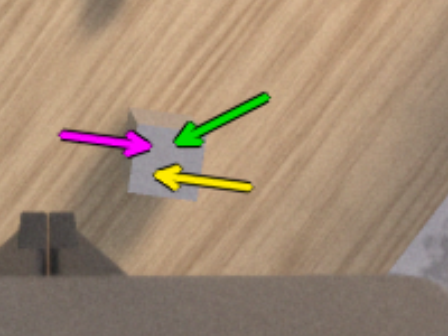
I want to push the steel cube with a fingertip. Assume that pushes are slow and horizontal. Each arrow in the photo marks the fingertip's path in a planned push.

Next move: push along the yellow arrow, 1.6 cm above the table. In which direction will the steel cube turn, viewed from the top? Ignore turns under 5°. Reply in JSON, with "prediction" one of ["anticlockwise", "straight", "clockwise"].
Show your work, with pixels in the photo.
The push goes from (248, 187) to (158, 175).
In the photo, it goes mostly left.
The center of mass is at (161, 152).
The push's line passes below the center of mass.
Pushing left, below the center of mass, turns it clockwise.
Answer: {"prediction": "clockwise"}
